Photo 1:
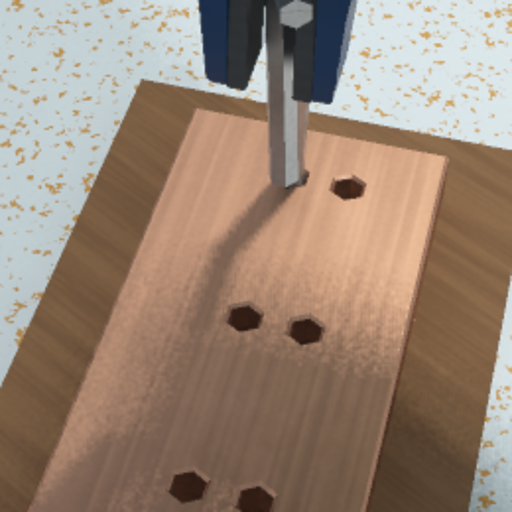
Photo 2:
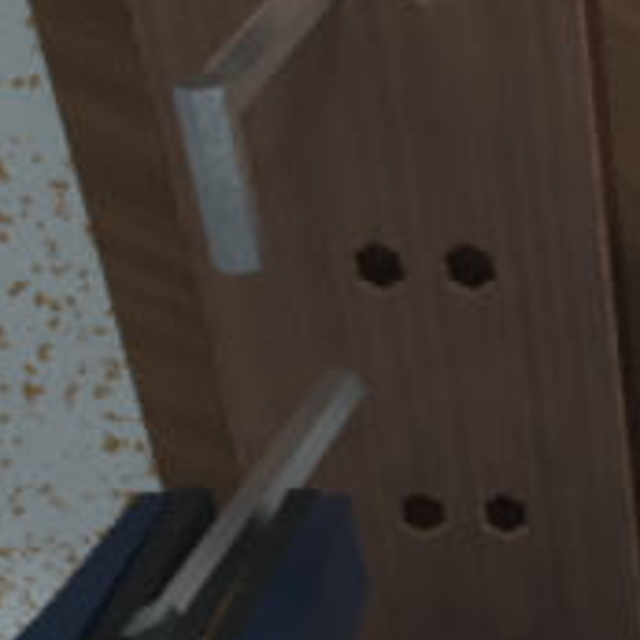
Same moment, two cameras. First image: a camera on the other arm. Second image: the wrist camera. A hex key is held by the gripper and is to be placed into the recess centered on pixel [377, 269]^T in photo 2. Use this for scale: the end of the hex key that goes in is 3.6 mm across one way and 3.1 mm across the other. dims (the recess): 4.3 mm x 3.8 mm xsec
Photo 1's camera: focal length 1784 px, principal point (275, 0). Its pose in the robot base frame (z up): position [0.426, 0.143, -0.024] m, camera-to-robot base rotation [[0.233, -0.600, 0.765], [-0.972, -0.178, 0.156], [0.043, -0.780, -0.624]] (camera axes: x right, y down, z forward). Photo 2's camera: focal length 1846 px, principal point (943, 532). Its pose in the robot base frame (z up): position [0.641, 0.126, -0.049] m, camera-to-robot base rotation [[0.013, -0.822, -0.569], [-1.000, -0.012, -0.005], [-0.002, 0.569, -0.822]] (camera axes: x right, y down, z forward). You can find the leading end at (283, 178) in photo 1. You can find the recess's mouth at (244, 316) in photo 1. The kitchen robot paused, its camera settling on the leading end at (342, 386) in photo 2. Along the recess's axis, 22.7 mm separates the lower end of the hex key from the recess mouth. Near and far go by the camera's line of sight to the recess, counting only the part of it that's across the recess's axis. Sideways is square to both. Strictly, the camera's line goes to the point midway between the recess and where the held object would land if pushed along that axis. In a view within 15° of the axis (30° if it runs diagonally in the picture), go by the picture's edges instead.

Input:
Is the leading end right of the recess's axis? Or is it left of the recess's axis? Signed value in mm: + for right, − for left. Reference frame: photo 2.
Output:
1.9
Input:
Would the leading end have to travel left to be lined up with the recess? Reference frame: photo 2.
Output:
Yes
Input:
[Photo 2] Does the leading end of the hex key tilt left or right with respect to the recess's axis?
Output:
Right
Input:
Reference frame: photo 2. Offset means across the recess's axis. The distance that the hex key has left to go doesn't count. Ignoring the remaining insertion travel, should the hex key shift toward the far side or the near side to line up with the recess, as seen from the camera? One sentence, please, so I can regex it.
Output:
It should shift toward the far side.
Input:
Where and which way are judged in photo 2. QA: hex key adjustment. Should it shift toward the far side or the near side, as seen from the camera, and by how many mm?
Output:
Far side, 3.4 mm
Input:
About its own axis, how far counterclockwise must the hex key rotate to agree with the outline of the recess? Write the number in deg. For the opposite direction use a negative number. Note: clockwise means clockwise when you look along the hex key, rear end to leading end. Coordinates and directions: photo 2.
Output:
-22
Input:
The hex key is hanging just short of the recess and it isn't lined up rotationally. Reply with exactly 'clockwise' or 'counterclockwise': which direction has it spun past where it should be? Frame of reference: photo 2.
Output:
counterclockwise
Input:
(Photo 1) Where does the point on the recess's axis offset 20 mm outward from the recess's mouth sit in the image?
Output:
(249, 200)
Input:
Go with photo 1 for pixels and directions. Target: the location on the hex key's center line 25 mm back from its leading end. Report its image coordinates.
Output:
(279, 3)
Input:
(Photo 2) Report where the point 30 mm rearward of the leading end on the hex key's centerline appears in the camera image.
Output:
(174, 623)
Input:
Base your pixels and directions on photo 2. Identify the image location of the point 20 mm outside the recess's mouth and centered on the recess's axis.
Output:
(310, 387)
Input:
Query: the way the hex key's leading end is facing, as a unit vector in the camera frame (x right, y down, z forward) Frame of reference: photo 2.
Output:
[0.07, -0.55, 0.83]
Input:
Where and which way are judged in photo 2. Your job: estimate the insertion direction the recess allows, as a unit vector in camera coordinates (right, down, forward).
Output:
[0.00, -0.57, 0.82]
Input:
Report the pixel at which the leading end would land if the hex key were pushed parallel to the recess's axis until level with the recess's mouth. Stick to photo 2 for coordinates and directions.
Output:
(414, 250)
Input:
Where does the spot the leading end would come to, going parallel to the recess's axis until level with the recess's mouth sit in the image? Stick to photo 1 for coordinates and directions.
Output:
(275, 311)
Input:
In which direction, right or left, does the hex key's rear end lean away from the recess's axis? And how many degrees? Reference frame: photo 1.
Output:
Left, 4°
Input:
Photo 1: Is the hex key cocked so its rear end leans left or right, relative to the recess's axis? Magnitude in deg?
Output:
Left, 4°
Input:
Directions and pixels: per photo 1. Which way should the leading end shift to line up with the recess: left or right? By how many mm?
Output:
Left, 3.7 mm
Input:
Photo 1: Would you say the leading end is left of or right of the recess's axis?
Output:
Right
